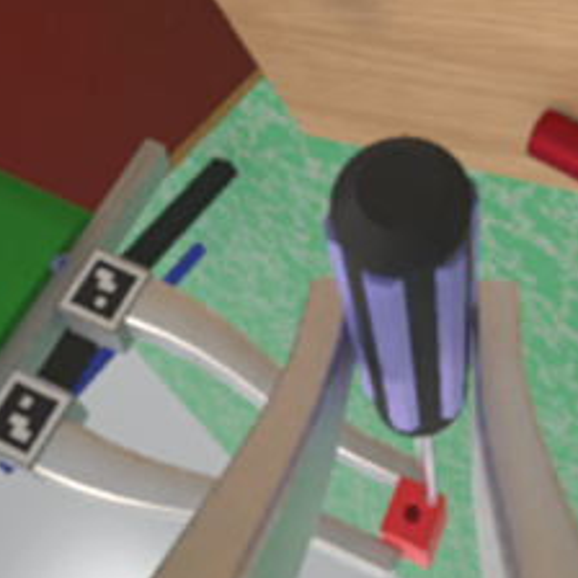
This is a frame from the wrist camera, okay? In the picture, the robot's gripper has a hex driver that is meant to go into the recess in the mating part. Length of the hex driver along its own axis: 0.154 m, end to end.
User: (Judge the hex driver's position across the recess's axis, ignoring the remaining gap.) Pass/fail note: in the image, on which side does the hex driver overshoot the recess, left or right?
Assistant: Right

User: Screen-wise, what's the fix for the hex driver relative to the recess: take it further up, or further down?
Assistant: Take it further down on the screen.

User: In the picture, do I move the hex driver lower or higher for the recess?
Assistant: Move it lower in the picture.
